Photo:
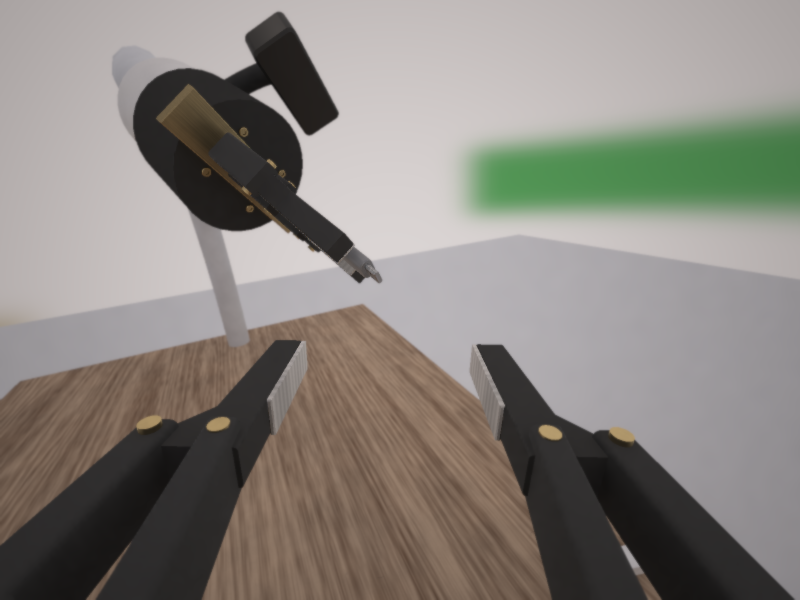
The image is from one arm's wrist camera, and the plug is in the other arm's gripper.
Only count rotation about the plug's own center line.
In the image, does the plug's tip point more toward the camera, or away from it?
toward
